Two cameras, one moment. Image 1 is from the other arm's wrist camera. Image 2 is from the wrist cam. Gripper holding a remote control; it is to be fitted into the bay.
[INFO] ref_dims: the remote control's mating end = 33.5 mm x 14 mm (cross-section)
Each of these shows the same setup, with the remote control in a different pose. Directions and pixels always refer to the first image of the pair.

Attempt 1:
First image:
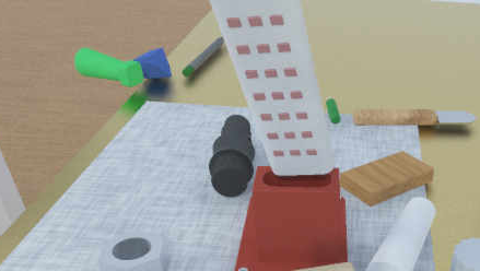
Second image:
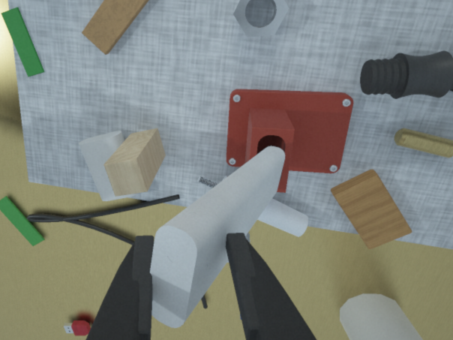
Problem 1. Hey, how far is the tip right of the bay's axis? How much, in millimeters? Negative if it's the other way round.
+3

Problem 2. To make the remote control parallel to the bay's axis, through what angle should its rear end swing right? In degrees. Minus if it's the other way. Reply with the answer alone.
+10

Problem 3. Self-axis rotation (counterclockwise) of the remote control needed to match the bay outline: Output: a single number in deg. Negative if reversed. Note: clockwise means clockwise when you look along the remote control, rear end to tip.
+6

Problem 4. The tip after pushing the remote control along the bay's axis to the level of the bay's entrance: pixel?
(303, 178)

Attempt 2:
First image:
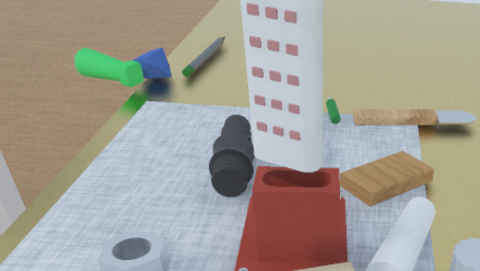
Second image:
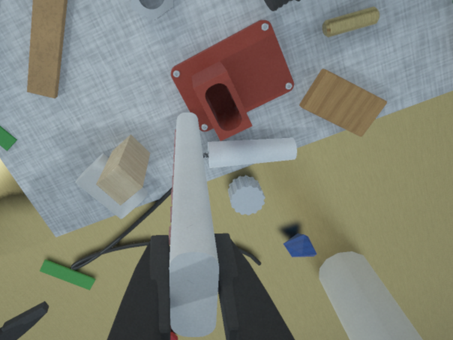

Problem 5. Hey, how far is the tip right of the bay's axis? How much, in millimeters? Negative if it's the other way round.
-4

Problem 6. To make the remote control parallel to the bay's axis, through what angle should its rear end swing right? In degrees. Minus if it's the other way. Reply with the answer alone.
0

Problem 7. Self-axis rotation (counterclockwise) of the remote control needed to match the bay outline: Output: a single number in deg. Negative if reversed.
+27

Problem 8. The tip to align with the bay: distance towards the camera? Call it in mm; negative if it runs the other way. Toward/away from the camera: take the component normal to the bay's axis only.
-29

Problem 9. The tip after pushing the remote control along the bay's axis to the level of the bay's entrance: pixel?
(290, 208)

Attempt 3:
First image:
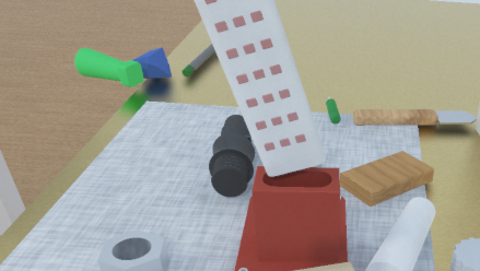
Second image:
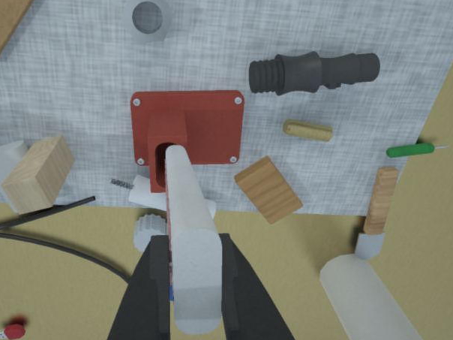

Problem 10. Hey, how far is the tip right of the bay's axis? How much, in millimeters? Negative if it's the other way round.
0

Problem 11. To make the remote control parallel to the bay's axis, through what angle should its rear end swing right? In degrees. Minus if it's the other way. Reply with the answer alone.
+17

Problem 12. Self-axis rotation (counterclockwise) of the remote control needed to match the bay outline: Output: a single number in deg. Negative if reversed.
0

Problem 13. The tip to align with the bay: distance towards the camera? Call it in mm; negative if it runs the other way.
+6

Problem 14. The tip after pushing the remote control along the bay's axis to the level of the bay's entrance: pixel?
(296, 173)

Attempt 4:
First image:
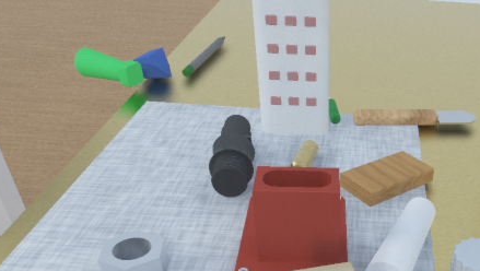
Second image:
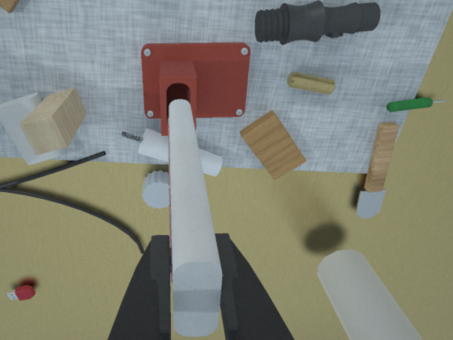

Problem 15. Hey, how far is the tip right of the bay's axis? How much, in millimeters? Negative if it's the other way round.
0

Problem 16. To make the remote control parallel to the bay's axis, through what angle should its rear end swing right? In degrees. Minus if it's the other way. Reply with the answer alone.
0

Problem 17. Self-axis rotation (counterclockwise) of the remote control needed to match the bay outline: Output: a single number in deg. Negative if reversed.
0

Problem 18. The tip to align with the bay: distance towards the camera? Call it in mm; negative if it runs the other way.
0

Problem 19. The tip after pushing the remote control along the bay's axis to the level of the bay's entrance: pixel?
(297, 178)

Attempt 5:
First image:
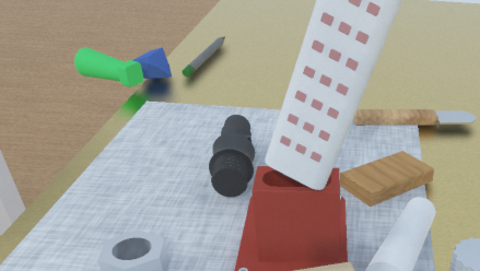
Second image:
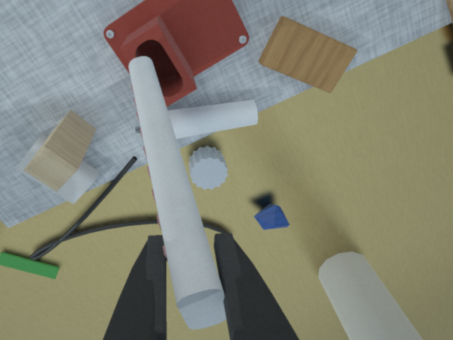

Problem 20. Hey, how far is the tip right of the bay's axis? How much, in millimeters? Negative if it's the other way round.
-1

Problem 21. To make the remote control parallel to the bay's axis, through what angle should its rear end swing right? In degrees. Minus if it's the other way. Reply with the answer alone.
-19

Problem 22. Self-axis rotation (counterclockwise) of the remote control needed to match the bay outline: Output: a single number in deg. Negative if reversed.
+19

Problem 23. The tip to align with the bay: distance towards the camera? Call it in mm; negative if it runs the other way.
-10

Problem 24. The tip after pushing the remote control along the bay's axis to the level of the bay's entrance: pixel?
(296, 187)

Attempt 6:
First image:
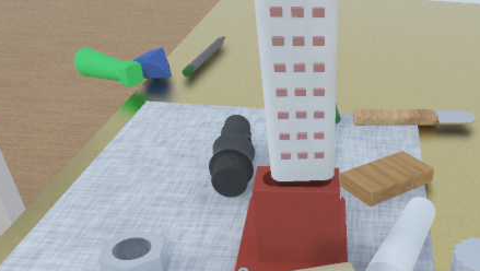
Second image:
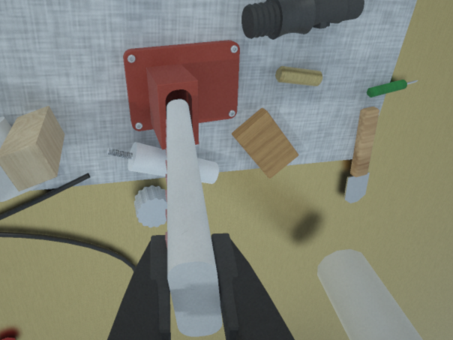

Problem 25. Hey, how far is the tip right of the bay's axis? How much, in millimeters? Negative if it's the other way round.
+3

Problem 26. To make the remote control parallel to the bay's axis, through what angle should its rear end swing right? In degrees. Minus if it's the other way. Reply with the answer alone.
0

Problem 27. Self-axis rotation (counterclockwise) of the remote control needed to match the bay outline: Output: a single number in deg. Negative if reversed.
-5

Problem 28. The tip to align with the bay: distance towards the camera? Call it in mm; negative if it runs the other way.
-1

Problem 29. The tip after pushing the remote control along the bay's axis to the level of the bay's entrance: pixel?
(303, 179)
